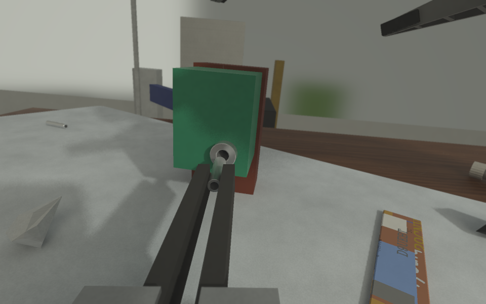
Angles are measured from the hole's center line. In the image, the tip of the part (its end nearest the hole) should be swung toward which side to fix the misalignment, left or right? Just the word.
right

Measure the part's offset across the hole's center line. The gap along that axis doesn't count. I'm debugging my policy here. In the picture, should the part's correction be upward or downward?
Upward

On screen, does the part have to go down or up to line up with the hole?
Up
